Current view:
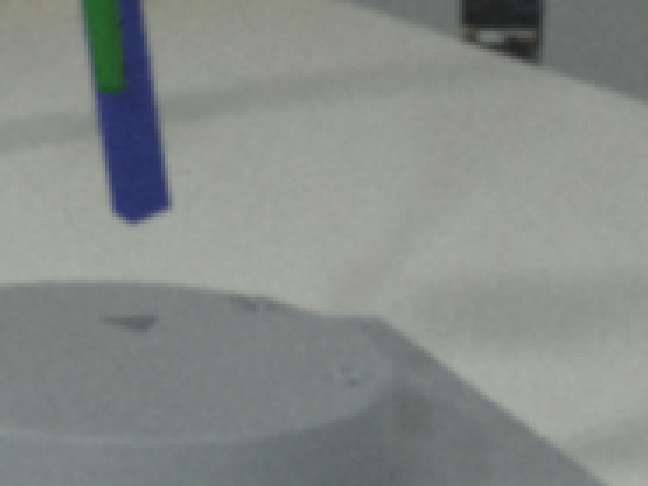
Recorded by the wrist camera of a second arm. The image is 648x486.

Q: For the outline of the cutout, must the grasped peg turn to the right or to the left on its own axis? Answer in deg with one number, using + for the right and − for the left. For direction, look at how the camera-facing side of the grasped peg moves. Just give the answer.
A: 24
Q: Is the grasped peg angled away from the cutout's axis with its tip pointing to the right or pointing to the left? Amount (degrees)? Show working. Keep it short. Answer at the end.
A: Tip at x=138, y=215
20 mm back along its center line: x=124, y=117
If it were straight, that would be at x=141, y=115
The difference has a component of 17.0 px to the left
At about 5.14 px/mm, that's 17.0 / 5.14 = 3.3 mm
Its top leans asin(3.3 / 20) = 9° that way, so its tip points to the right
So: Right, 9°
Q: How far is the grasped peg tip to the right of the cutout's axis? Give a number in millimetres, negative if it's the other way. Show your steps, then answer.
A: Tip at x=138, y=215, cutout at x=134, y=322
Gap along the axis ≈ 21.3 mm
Pushed straight in, it lands at x=136, y=320
Its miss has a component of 1.9 px to the right
Scale that way ≈ 5.06 px/mm
Offset = 1.9 / 5.06 = 0.4 mm
So: 0.4
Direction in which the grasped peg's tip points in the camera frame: [0.16, 0.97, 0.18]
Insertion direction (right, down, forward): [-0.01, 0.99, 0.13]
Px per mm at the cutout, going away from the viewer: 1.4
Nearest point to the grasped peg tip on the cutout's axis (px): x=136, y=217
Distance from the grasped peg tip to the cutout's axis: 1.7 mm
